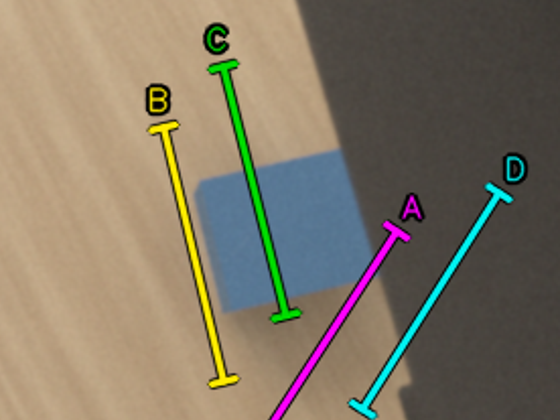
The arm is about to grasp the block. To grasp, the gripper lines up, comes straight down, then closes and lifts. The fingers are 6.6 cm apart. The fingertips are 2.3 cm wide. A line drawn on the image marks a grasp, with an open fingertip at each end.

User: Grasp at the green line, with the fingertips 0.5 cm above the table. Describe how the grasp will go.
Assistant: It's held firmly, and lifts cleanly.
